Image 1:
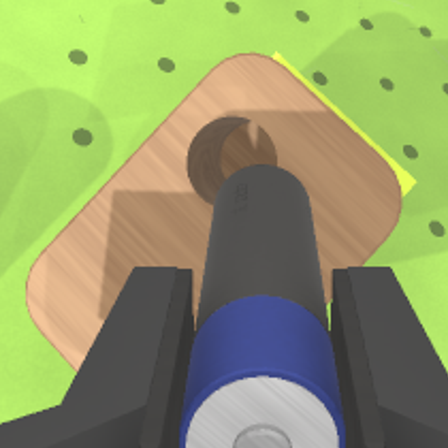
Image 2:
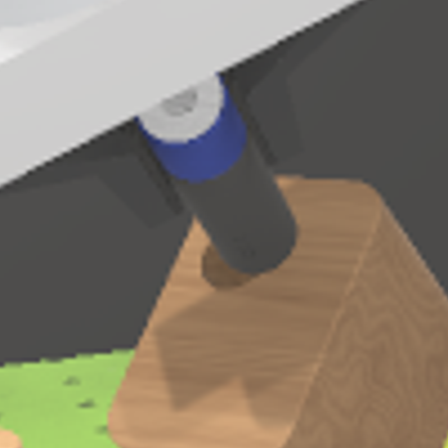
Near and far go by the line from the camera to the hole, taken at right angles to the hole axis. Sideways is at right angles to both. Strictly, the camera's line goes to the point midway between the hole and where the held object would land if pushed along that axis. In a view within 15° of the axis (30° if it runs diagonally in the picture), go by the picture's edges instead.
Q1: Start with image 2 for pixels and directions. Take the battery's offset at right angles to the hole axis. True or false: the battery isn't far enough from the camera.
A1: True

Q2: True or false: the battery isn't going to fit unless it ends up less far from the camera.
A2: False

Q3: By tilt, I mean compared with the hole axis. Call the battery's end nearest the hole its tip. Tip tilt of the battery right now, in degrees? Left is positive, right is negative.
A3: +3.6°

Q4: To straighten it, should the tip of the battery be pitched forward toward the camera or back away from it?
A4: The tip should be pitched forward toward the camera.

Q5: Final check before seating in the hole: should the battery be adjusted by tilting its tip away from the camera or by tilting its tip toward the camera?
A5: It should be adjusted by tilting its tip 19.2° toward the camera.

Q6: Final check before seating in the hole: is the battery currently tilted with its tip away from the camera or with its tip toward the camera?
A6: It is tilted with its tip 19.2° away from the camera.

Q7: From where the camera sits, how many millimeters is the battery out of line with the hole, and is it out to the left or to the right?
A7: 4.6 mm, to the right
